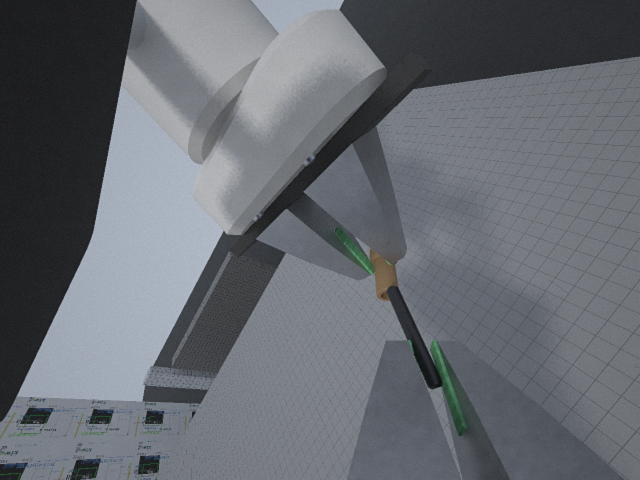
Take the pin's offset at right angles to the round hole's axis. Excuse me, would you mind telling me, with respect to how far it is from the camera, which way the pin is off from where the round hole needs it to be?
Too near the camera

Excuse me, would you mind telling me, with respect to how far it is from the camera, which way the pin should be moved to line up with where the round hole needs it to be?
Farther from the camera

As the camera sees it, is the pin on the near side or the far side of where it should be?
the near side

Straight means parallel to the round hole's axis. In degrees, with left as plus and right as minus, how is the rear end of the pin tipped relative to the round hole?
-16°

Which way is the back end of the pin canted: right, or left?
It's canted right.

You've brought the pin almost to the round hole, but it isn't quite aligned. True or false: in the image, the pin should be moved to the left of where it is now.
True

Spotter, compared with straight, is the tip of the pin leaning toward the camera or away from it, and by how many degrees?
Toward the camera, 12°
